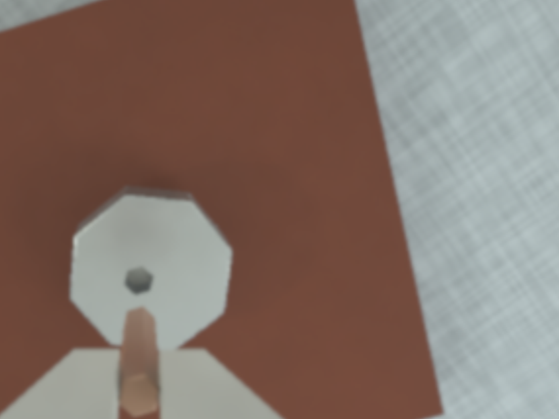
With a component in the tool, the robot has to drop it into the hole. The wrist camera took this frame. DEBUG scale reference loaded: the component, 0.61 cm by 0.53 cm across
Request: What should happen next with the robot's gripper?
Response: Tilt the component's rear end 6 deg away from the camera, pivoting on its tip. Then push it straight in.
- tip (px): (139, 321)
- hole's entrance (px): (138, 280)
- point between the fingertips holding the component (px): (139, 365)
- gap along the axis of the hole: 26.9 mm
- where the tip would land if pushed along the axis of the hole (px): (139, 281)
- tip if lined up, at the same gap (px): (138, 321)
